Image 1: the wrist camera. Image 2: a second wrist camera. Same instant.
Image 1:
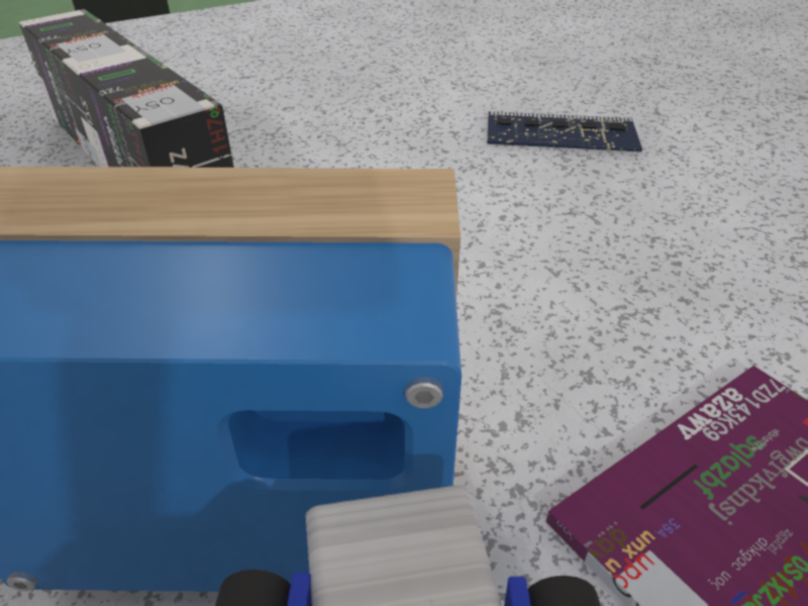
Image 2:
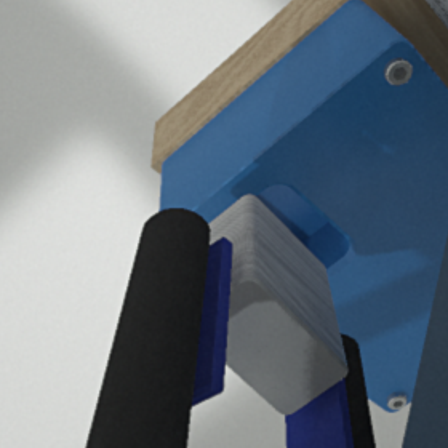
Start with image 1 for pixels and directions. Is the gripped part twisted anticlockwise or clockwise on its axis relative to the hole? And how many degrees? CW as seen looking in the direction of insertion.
Clockwise, 1 deg
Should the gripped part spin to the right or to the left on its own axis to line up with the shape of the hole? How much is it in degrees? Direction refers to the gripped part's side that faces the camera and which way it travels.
Left, 1 deg
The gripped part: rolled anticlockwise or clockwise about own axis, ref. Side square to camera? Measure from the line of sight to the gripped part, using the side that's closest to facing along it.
Clockwise
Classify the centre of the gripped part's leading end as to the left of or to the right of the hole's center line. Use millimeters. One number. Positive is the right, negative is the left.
11.8
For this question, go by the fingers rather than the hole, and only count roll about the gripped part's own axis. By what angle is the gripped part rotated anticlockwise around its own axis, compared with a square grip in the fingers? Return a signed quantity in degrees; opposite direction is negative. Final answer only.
0
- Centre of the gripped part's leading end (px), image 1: [388, 519]
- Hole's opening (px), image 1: [318, 453]
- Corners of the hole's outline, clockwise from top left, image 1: [221, 415], [404, 417], [404, 486], [240, 485]
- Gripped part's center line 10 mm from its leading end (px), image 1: [399, 583]
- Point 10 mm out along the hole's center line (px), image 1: [310, 507]
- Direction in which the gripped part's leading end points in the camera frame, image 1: [-0.17, -0.64, 0.75]
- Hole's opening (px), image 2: [290, 242]
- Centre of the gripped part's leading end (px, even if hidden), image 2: [264, 251]
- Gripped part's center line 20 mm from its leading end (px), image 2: [267, 327]
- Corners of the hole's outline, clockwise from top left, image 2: [217, 232], [279, 181], [358, 251], [299, 296]
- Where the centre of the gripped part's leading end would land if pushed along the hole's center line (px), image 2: [256, 212]
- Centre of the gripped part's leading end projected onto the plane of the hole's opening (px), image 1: [390, 455]
